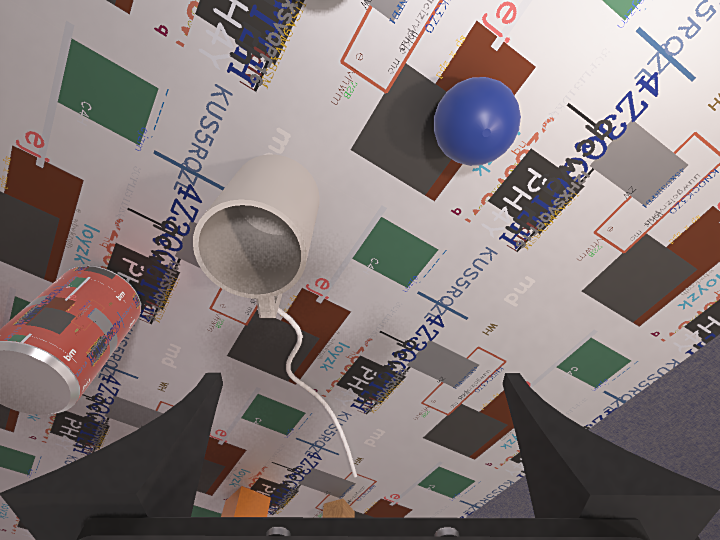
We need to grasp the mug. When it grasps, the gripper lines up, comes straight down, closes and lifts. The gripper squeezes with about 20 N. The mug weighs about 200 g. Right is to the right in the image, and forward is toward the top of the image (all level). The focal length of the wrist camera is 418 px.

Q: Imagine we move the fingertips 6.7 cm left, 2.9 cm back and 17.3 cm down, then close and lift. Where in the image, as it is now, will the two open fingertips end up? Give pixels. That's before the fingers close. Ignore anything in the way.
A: [205, 228] and [334, 228]

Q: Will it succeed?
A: Yes

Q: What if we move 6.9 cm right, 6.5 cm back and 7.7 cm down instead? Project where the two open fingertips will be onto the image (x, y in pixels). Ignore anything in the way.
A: [401, 359] and [565, 359]

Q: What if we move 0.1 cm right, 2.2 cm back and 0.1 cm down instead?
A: [235, 420] and [494, 420]

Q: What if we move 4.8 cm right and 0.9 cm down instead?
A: [366, 358] and [634, 358]

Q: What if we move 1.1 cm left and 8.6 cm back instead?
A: [230, 518] and [442, 519]
